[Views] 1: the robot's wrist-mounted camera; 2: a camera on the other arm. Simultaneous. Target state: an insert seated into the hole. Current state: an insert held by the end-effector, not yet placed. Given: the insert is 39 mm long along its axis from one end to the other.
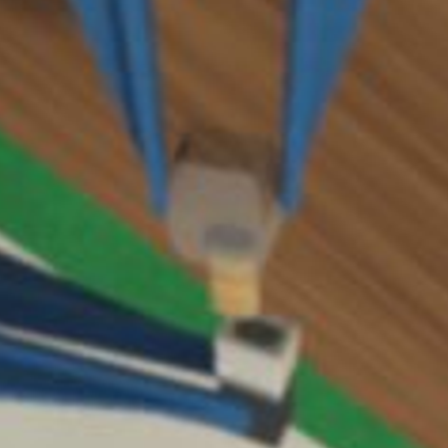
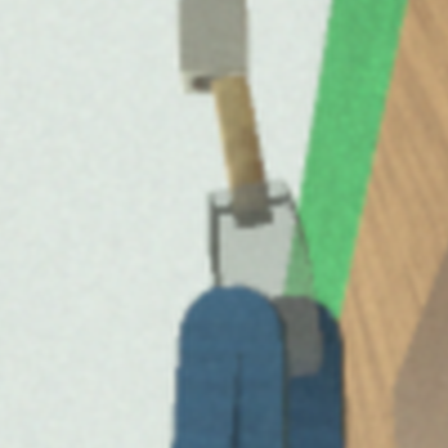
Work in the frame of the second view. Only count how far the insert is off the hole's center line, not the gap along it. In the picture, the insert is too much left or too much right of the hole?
Too much right
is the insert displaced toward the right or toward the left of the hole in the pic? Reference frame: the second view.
toward the right
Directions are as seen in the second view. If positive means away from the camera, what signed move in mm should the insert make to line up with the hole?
+5.3 mm
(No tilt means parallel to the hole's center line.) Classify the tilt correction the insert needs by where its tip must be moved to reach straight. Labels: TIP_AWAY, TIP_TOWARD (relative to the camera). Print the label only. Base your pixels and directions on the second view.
TIP_TOWARD
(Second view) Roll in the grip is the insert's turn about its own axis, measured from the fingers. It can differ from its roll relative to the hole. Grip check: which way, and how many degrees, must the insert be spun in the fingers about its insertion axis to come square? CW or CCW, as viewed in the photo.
CCW 20°
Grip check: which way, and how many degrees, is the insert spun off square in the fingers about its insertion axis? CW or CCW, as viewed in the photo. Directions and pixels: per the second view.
CW 20°
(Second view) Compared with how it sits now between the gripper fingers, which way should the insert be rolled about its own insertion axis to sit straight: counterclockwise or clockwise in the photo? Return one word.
counterclockwise
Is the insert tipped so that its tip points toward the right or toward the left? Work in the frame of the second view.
Its tip points toward the left.
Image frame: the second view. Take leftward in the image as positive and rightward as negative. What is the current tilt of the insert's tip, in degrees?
8°
